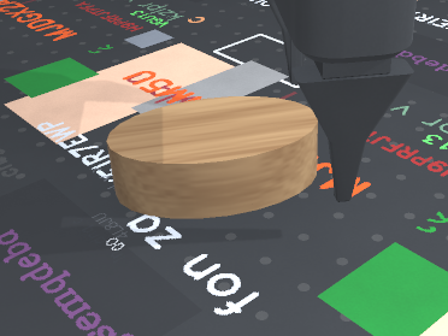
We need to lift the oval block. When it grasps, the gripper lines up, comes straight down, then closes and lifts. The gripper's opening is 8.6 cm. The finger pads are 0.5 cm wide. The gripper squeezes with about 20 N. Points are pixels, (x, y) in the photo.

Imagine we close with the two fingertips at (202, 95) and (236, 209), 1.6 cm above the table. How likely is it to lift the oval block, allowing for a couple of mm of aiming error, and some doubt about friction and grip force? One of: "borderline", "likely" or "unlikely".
likely
